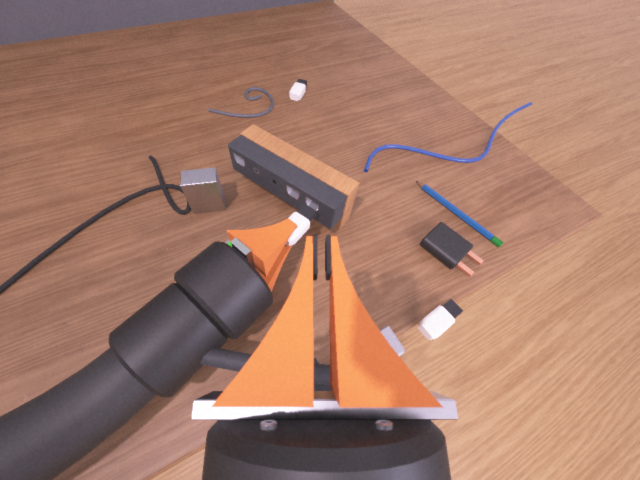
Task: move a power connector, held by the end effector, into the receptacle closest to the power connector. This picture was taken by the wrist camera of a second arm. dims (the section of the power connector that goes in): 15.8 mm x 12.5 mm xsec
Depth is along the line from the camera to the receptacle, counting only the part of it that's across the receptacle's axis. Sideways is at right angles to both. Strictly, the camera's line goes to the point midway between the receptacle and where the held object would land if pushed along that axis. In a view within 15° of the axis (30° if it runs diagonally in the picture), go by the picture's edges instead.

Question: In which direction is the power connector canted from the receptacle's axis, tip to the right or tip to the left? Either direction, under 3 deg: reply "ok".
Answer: ok

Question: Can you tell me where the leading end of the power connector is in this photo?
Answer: (310, 210)

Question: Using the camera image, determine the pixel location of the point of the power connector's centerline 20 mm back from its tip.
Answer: (299, 222)

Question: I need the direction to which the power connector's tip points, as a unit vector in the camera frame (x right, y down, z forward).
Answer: [0.59, -0.66, 0.46]

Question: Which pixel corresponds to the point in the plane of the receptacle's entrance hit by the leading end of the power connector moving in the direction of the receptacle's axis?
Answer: (314, 206)

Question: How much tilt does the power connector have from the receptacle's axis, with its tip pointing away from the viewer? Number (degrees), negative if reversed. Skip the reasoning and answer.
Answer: 0

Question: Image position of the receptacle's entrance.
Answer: (312, 204)

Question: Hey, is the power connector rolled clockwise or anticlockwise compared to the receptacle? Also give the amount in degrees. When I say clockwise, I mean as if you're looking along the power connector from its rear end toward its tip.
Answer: Unclear from this view: probably between 4 deg clockwise and 26 deg anticlockwise. A closer look or another angle would help.

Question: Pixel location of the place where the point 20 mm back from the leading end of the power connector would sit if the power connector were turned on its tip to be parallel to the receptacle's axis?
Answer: (299, 222)

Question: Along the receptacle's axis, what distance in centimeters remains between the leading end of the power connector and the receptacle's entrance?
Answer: 0.76 cm

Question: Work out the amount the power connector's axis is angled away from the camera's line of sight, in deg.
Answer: 59 deg
